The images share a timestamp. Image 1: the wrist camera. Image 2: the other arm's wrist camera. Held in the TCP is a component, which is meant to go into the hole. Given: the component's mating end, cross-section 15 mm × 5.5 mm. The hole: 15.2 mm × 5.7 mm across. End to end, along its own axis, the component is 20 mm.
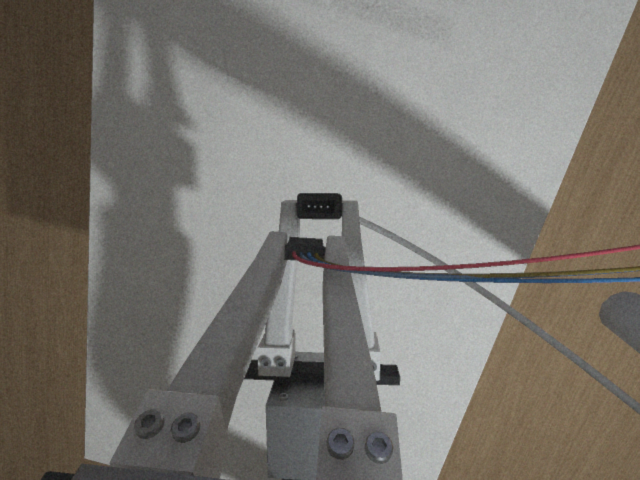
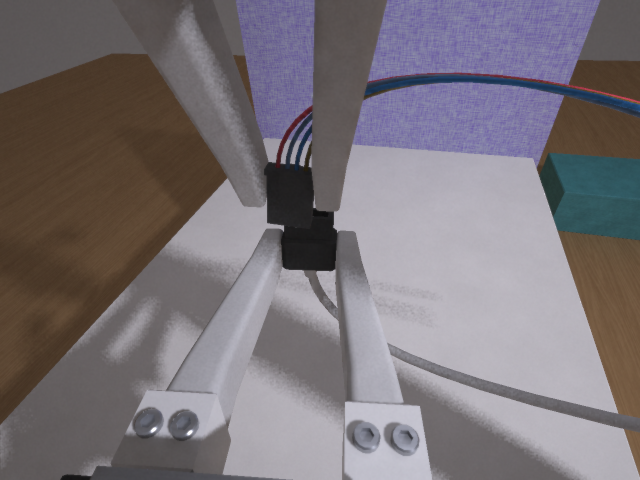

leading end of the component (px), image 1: [305, 243]
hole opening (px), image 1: [317, 206]
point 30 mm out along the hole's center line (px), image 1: [312, 208]
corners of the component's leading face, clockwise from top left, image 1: [289, 236], [322, 238], [321, 250], [289, 248]
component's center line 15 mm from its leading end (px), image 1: [305, 250]
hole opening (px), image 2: [309, 213]
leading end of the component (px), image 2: [289, 222]
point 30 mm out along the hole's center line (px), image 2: [307, 136]
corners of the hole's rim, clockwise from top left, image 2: [291, 209], [328, 210], [328, 216], [289, 215]
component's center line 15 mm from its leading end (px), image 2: [291, 184]
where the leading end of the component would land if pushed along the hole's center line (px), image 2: [290, 233]
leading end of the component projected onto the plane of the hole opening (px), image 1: [306, 242]

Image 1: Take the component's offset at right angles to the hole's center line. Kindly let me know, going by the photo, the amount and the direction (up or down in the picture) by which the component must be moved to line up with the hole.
Up, 16.8 mm

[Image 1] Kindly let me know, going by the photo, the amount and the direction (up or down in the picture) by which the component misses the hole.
Down, 16.8 mm

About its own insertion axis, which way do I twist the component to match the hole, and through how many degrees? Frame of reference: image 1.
Counterclockwise, through 3 degrees.

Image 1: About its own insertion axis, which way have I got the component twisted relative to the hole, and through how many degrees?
Clockwise, through 3 degrees.

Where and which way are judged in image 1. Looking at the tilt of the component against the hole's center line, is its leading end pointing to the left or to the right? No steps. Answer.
left

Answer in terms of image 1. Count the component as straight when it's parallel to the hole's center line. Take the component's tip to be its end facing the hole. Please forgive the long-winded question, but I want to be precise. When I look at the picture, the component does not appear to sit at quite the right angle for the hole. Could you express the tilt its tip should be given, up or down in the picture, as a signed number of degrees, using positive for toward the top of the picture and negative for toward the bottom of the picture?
-5°

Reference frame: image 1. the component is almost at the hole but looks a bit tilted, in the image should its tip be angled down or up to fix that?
its tip should be angled down.

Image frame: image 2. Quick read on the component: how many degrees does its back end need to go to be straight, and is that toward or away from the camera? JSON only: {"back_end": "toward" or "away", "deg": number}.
{"back_end": "away", "deg": 6}

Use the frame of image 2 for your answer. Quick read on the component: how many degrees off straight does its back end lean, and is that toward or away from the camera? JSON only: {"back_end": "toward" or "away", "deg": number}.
{"back_end": "toward", "deg": 6}

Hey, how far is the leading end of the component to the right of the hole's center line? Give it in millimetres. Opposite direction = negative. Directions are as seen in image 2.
-7.3

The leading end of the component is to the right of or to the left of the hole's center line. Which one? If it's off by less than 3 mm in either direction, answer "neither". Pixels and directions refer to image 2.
left

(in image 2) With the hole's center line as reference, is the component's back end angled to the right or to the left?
right

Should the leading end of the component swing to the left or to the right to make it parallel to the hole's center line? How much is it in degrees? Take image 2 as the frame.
right, 4°
